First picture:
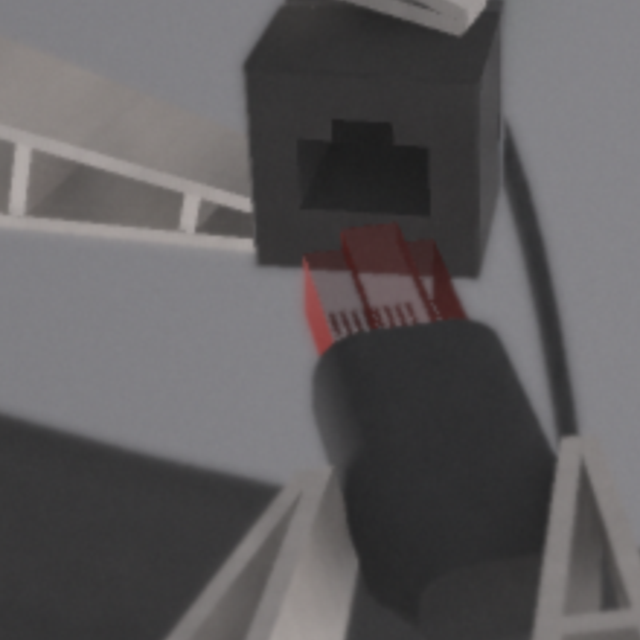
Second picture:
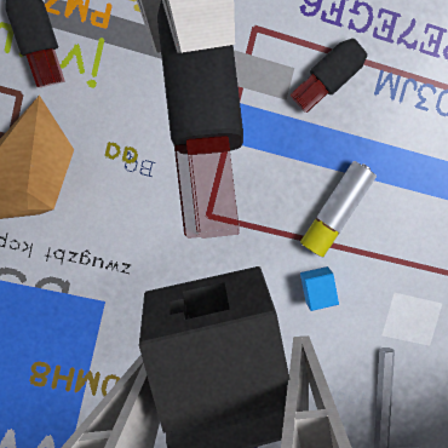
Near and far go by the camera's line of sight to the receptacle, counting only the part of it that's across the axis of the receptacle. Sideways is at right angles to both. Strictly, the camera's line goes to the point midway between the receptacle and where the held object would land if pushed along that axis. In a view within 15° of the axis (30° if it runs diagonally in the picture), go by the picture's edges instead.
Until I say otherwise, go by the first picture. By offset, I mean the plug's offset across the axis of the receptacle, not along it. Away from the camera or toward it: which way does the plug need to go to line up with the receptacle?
toward
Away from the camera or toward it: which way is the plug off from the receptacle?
away
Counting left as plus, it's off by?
-3.5 mm
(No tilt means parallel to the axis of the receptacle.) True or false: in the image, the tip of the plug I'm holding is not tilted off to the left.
False
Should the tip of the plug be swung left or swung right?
It should be swung right.
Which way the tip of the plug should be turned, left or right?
It should be turned to the right.
